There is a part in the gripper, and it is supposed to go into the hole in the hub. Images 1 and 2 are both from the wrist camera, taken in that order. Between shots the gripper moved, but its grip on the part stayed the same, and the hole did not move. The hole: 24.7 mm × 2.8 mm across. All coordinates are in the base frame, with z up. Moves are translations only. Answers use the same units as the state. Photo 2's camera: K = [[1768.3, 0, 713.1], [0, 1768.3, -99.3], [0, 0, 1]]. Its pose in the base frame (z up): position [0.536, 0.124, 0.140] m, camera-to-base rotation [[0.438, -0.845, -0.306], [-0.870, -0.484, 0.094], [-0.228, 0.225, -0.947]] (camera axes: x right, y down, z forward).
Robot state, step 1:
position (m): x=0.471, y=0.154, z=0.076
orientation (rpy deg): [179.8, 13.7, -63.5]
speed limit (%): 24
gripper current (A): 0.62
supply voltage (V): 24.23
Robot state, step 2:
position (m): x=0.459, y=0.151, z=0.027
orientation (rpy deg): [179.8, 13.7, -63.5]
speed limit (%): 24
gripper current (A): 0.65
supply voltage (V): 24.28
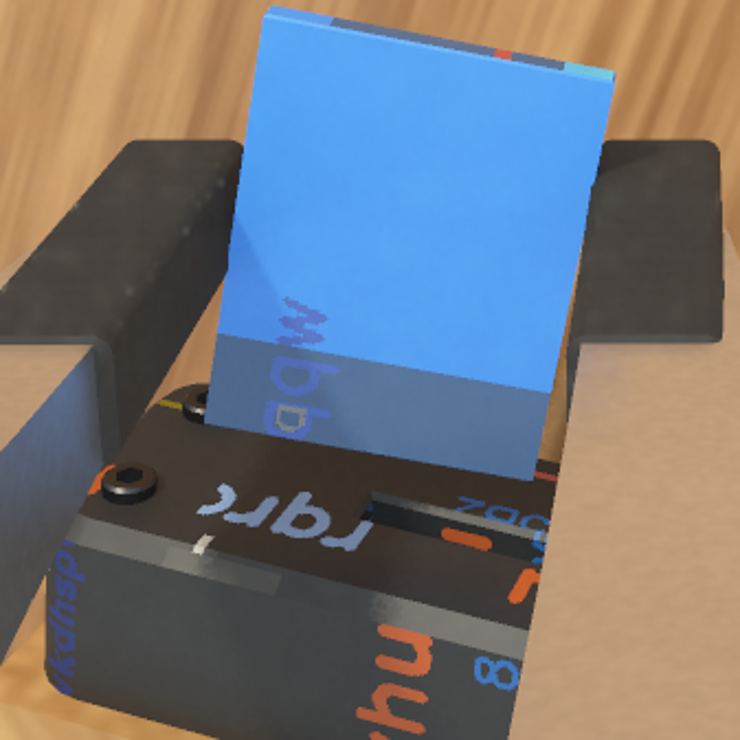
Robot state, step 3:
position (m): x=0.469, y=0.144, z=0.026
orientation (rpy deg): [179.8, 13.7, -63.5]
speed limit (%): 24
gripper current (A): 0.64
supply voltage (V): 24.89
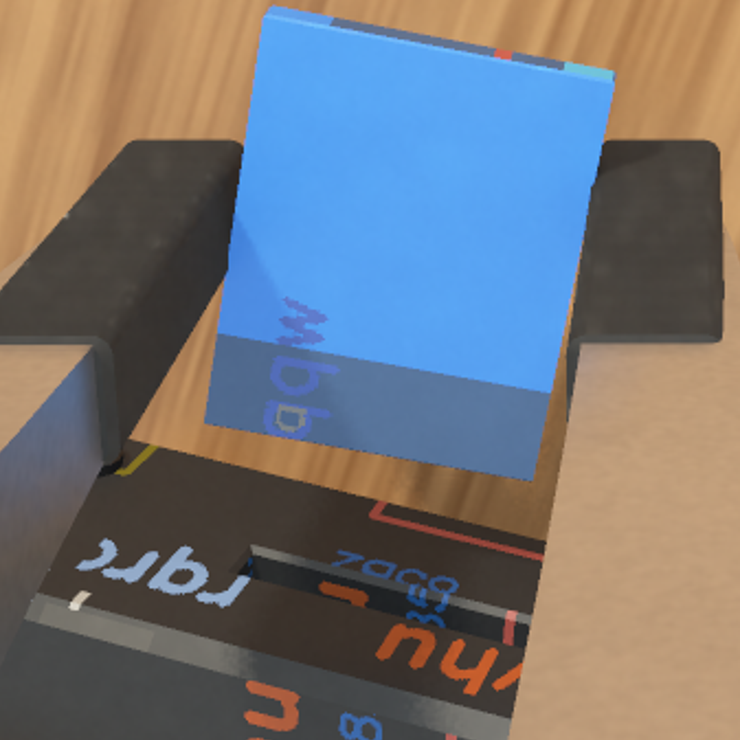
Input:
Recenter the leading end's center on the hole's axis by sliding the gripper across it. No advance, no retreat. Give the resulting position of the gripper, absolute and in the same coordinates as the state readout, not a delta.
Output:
x=0.470, y=0.142, z=0.024
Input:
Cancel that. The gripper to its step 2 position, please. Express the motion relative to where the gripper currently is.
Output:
x=-0.010, y=0.007, z=0.001
